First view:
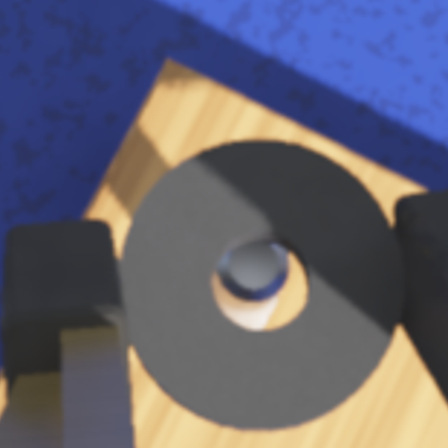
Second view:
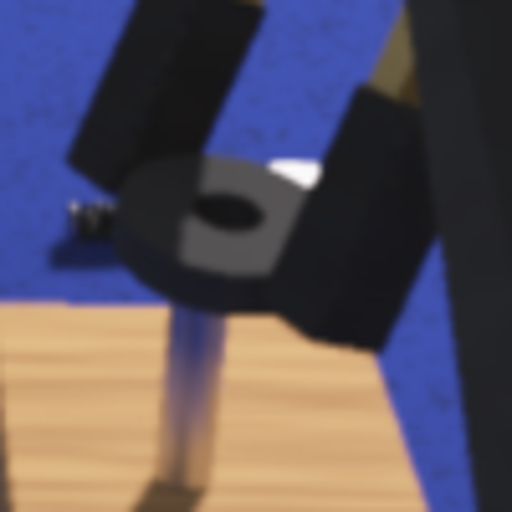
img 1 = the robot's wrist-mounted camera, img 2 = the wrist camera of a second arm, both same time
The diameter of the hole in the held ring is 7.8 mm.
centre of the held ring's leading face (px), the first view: (258, 288)
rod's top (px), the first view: (253, 263)
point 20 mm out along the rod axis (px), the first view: (273, 216)
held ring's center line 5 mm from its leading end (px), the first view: (260, 280)
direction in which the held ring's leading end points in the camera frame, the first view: [0.00, 0.30, 0.95]
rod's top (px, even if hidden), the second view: (201, 279)
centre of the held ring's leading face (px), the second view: (221, 256)
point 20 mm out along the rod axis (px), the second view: (218, 110)
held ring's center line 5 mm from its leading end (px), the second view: (227, 215)
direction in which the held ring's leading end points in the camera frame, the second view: [-0.09, 0.93, 0.36]
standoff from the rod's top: 2.1 mm
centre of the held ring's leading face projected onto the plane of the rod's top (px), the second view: (219, 273)
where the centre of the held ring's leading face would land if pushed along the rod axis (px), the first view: (256, 292)
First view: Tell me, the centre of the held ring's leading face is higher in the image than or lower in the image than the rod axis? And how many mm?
lower, 2.5 mm
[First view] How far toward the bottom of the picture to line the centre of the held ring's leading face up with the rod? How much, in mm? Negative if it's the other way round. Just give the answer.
-2.5
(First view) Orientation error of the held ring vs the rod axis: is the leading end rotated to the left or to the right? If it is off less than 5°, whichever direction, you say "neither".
neither
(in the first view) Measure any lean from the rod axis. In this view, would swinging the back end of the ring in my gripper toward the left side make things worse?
Yes
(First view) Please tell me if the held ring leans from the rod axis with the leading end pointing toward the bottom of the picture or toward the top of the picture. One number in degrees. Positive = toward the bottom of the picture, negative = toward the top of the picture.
-1
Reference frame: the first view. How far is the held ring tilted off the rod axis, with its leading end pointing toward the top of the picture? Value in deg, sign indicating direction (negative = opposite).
1
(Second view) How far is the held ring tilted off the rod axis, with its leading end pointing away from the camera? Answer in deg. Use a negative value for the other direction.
1
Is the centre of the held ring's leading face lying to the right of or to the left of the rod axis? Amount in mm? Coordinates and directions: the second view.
right, 1.8 mm
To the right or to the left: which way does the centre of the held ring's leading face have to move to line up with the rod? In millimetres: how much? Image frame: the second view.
left, 1.8 mm
